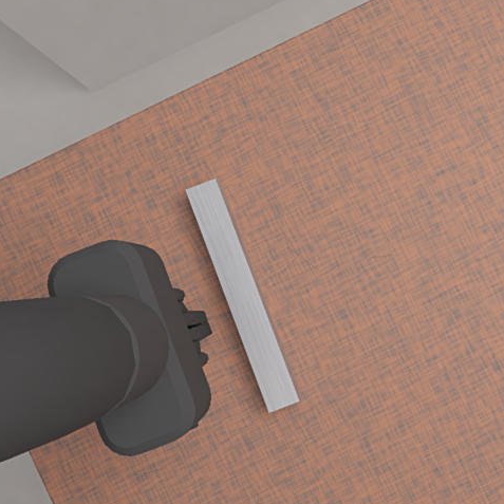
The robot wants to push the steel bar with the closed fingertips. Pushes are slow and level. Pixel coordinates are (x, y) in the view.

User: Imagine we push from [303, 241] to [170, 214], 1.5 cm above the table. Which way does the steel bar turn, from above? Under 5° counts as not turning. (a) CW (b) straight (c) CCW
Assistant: c
